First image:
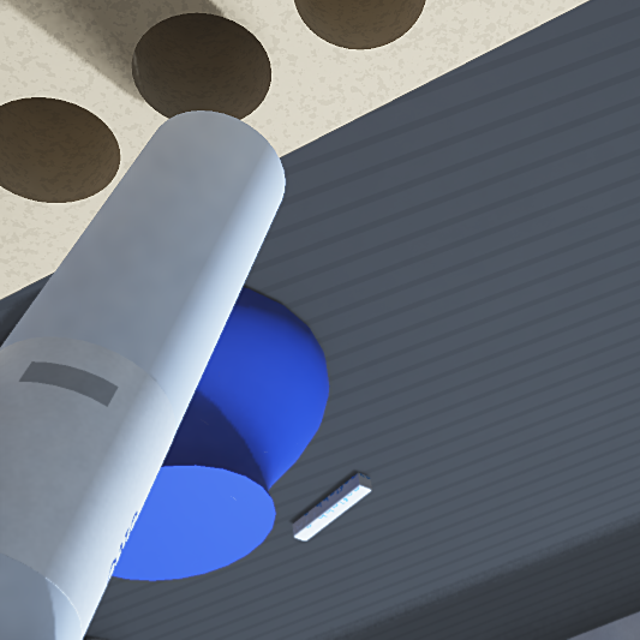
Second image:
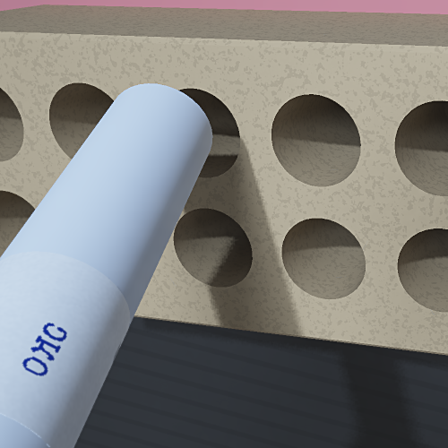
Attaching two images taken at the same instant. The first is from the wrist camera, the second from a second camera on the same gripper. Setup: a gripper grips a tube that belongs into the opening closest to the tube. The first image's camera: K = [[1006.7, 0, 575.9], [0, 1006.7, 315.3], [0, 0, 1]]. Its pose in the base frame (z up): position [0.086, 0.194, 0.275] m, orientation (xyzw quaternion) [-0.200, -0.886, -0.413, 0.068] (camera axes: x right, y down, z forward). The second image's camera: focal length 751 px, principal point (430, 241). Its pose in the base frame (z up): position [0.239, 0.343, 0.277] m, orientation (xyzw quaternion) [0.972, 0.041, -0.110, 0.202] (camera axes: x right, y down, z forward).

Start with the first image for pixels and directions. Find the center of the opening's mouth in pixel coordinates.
(203, 72)
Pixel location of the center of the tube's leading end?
(218, 169)
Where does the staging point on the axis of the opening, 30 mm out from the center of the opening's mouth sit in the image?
(211, 173)
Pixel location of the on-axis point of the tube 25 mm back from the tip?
(172, 249)
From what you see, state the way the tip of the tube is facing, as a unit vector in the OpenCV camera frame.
[0.01, -0.62, 0.79]
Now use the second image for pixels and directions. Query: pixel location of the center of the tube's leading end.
(162, 127)
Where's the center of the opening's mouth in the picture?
(197, 134)
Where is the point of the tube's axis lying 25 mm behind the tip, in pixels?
(128, 187)
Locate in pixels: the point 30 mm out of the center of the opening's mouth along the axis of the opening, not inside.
(130, 168)
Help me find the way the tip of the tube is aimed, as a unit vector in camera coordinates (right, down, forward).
[0.01, -0.62, 0.79]
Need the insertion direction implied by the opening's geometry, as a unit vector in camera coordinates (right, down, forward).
[0.23, -0.38, 0.89]
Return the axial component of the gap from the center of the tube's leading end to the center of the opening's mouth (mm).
19.4
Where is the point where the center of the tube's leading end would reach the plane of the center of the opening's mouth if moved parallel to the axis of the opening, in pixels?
(204, 108)
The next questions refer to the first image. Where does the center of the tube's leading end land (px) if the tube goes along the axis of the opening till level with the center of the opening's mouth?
(212, 106)
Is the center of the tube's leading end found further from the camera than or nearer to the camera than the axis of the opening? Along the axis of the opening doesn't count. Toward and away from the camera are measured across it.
further
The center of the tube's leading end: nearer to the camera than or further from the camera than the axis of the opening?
further
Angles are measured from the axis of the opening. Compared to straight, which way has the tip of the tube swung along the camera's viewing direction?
Away from the camera
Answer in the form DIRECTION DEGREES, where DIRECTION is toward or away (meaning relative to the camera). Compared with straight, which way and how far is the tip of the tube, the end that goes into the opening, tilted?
away 6
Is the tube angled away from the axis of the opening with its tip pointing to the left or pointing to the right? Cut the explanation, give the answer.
right
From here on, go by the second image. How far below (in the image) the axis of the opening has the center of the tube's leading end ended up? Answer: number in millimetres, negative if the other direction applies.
-5.0
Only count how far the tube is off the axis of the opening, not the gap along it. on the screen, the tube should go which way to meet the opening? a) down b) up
a
